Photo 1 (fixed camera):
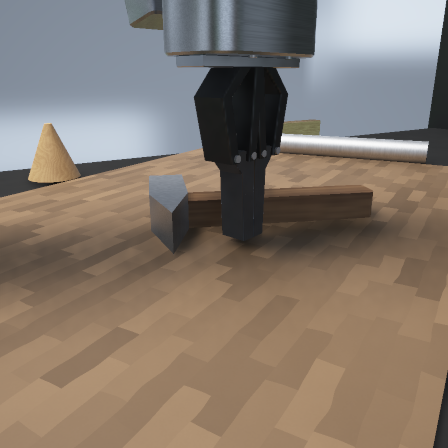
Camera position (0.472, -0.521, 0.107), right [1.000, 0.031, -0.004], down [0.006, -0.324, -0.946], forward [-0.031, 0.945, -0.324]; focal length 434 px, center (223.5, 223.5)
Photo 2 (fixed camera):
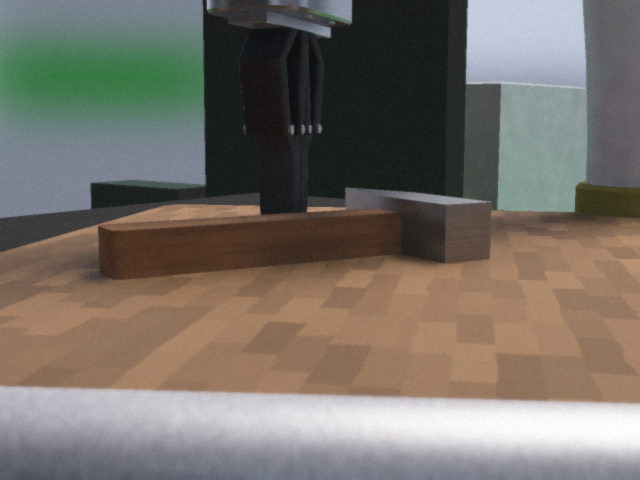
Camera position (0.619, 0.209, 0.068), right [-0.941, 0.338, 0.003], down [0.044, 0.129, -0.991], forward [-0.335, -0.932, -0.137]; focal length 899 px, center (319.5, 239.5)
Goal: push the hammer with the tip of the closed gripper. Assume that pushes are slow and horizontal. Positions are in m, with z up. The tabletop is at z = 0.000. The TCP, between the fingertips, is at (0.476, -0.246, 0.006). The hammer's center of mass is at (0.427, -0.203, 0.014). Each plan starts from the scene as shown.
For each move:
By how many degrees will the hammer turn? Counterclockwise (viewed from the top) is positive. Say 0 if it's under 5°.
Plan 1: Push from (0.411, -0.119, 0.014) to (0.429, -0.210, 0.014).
0
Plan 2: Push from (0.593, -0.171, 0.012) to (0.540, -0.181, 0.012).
0
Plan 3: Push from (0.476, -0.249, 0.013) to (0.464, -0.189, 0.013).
33
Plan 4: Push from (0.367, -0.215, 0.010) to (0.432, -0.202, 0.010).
0
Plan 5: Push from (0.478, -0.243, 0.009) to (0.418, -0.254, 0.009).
-23
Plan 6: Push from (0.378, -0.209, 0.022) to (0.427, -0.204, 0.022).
0
